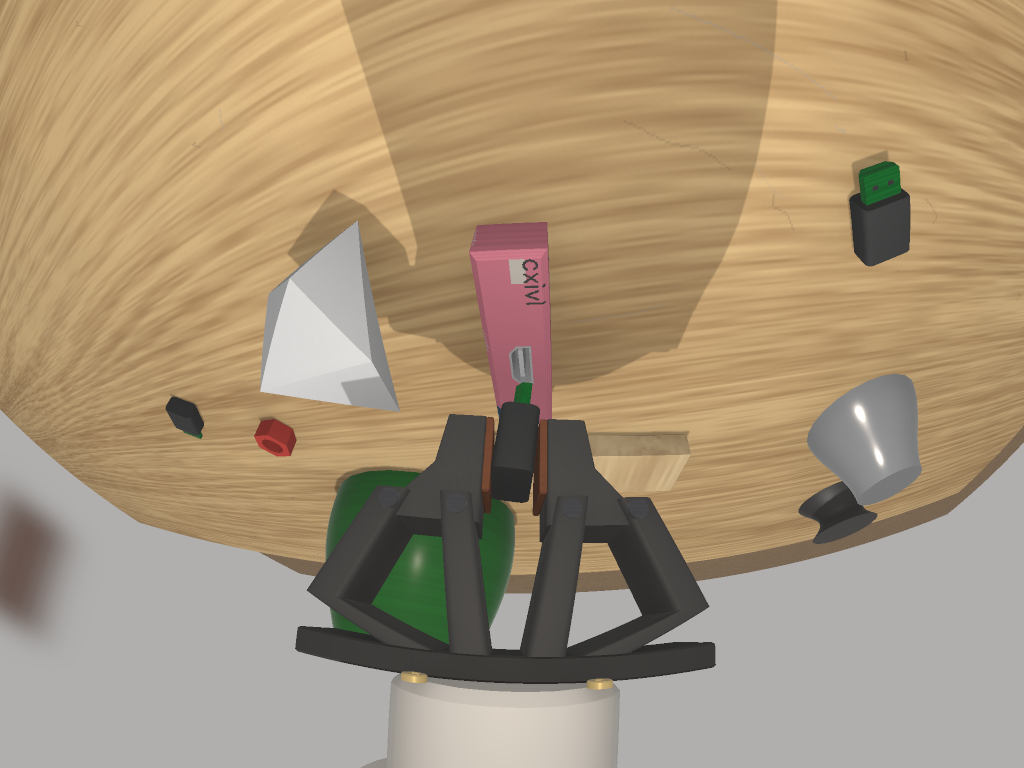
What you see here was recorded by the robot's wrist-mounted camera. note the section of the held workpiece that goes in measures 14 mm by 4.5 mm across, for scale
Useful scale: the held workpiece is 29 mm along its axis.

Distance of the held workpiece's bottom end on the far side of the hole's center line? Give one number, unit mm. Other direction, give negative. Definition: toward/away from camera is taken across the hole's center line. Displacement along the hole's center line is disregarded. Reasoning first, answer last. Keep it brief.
Tip at x=523, y=397, hole at x=521, y=365
Gap along the axis ≈ 7.5 mm
Pushed straight in, it lands at x=524, y=377
Its miss has a component of 11.8 px farther from the camera
Scale that way ≈ 2.27 px/mm
Offset = 11.8 / 2.27 = 5.2 mm
=> 5.2
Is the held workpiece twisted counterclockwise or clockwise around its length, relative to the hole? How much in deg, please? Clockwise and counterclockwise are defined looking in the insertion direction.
clockwise, 7°
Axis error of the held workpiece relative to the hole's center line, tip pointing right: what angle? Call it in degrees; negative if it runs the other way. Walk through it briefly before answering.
Tip at x=523, y=397
20 mm back along its center line: x=514, y=456
If it were straight, that would be at x=519, y=457
The difference has a component of 4.8 px left
At about 3.84 px/mm, that's 4.8 / 3.84 = 1.2 mm
Its tail end leans asin(1.2 / 20) = 3° that way, so its tip points right
=> 3
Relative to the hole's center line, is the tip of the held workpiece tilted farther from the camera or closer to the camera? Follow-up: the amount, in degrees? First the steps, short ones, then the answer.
If it were straight, the held workpiece would be seen about 51° from end-on
It's seen about 51° from end-on
Its tail end leans 51 - 51 = 0°
=> 0°
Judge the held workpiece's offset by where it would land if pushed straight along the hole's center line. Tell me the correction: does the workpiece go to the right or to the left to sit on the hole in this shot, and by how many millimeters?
To the left, 1.0 millimeters
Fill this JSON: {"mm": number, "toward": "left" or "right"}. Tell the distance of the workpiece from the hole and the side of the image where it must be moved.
{"mm": 1.0, "toward": "left"}
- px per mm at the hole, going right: 3.4
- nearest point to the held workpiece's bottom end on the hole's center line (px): x=520, y=385
